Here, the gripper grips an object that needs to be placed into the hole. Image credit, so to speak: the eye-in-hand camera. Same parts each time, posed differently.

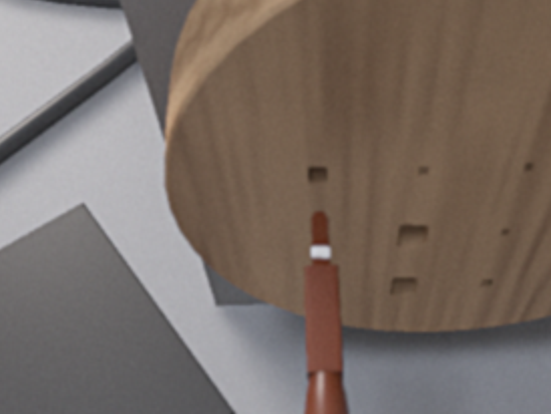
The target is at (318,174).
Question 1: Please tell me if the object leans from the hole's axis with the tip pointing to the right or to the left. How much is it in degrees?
0°
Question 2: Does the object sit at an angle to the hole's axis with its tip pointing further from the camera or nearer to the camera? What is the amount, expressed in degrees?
0°
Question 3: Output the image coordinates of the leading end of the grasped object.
(319,214)
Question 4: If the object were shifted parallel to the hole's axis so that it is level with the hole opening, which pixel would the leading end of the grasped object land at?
(318,174)

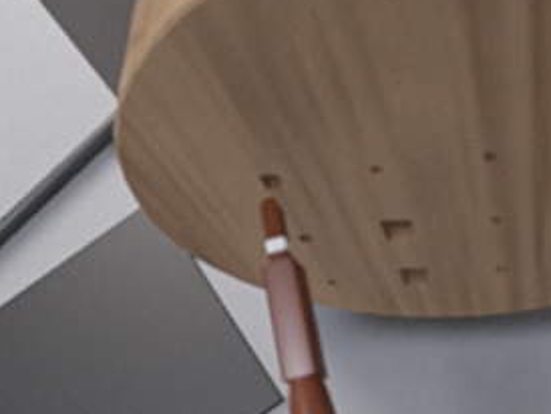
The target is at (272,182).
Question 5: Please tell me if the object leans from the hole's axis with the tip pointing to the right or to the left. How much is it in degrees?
Left, 14°
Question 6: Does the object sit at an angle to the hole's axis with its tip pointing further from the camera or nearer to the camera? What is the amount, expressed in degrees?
Nearer, 3°
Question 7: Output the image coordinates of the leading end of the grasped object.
(270,200)
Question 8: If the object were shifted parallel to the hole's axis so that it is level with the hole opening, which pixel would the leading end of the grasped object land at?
(273,159)

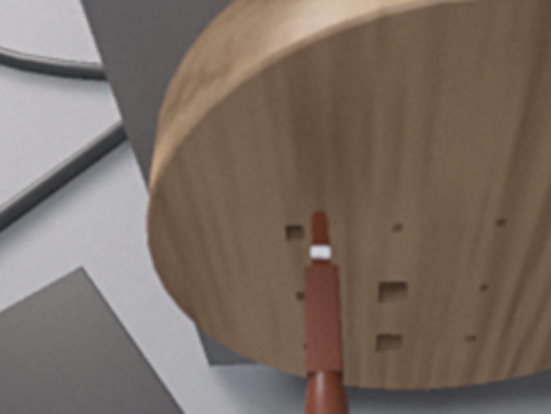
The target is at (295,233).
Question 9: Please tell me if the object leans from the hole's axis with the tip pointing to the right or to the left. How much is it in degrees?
0°
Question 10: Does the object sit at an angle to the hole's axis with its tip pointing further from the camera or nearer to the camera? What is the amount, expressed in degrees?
Nearer, 5°
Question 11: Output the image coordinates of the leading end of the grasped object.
(319,214)
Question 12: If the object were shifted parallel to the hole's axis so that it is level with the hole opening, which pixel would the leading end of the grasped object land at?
(319,203)

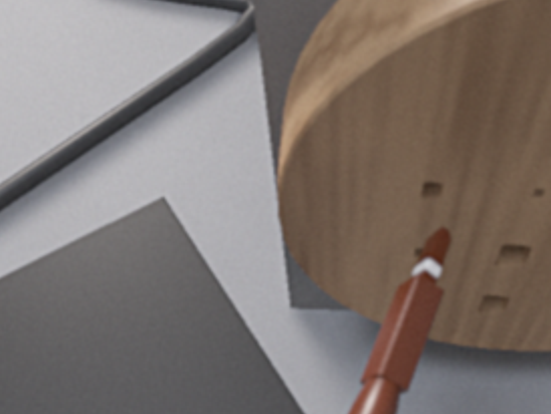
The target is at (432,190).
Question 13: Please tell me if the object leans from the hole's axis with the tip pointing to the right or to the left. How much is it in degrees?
Right, 19°
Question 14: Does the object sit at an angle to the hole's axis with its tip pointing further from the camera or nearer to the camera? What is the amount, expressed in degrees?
Further, 3°
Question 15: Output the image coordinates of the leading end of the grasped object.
(442,231)
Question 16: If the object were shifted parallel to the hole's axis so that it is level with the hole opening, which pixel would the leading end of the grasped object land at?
(441,186)

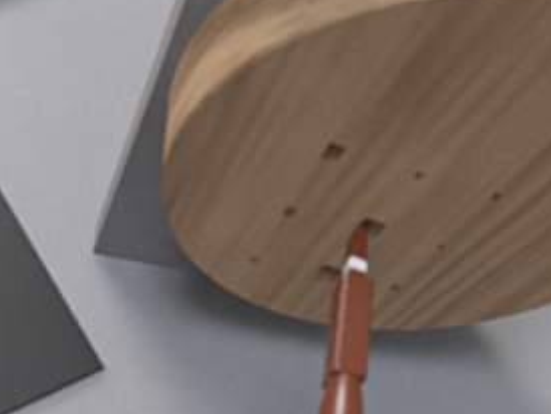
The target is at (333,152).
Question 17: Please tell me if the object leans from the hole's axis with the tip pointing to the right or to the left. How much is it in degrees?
Right, 7°
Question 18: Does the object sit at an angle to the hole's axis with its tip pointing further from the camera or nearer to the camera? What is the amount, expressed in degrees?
Further, 7°
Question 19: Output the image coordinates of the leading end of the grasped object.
(358,231)
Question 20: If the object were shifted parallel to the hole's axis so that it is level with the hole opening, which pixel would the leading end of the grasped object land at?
(353,154)

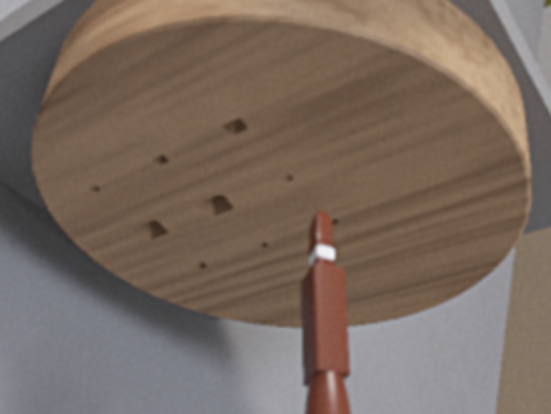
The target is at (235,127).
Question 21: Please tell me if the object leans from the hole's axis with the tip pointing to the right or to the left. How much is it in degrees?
Left, 6°
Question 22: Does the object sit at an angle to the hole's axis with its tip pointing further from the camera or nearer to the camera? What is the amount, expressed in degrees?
Nearer, 1°
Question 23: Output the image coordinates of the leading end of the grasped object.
(320,214)
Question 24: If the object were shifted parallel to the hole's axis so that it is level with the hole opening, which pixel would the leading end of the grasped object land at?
(330,92)

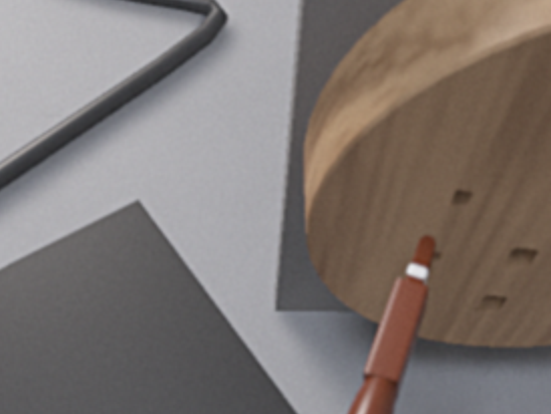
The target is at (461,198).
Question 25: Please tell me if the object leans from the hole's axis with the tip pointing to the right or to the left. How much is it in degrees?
Right, 19°
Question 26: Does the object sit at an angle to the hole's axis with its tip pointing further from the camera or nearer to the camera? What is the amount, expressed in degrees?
Further, 10°
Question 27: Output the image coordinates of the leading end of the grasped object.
(429,239)
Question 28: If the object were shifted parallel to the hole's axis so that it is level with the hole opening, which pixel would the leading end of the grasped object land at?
(423,185)

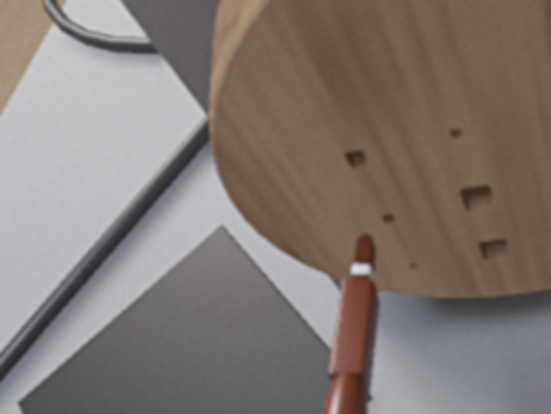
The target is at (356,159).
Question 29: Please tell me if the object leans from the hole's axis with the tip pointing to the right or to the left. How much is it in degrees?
Right, 8°
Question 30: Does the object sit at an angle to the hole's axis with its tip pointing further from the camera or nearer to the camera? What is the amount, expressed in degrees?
Further, 9°
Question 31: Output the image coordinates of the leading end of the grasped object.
(367,238)
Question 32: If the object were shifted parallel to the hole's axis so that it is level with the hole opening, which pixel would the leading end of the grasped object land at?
(362,170)
